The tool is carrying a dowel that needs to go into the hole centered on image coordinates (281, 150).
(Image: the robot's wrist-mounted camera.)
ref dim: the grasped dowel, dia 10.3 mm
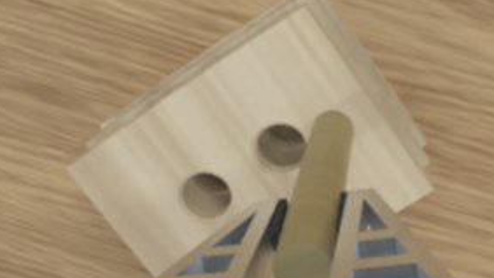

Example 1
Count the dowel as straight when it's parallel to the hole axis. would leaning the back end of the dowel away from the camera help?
yes

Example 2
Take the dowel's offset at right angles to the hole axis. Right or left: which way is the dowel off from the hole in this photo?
It's off to the right.

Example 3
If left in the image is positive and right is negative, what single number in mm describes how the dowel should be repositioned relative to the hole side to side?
+12 mm

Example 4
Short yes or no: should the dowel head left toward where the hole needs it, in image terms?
Yes

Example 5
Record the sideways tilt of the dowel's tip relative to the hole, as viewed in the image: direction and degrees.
Right, 2°

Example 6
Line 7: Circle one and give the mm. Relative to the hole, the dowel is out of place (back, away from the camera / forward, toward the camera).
Forward, toward the camera, 8 mm

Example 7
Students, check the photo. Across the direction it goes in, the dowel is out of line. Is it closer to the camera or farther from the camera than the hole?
Closer
